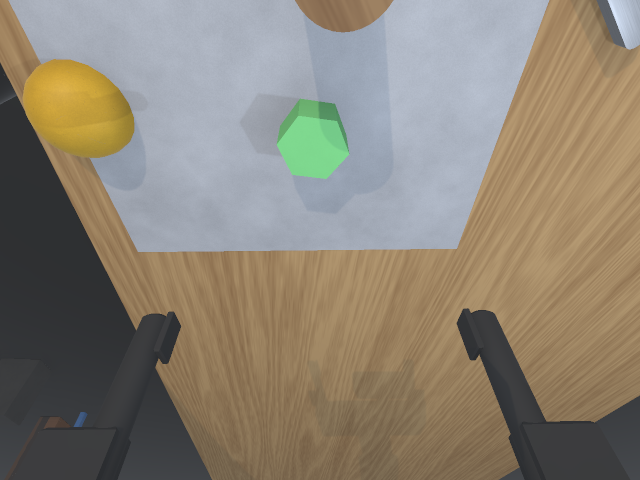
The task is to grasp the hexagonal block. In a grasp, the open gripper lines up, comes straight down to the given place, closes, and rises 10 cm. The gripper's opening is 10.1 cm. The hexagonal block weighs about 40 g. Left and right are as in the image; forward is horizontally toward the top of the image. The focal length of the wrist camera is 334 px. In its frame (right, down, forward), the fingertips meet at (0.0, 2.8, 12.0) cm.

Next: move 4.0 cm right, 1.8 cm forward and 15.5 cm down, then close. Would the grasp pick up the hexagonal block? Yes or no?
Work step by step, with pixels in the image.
Open fingertips: (301, 106) and (452, 105)
Their height above the table: 0.7 cm
Way in: a finger hits the hexagonal block at (297, 125).
Answer: No

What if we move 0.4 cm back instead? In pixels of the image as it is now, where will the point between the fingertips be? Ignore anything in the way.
(317, 323)

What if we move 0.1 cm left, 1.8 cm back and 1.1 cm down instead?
(317, 319)

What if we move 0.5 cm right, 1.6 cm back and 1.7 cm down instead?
(329, 305)

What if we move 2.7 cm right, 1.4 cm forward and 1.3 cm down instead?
(392, 263)
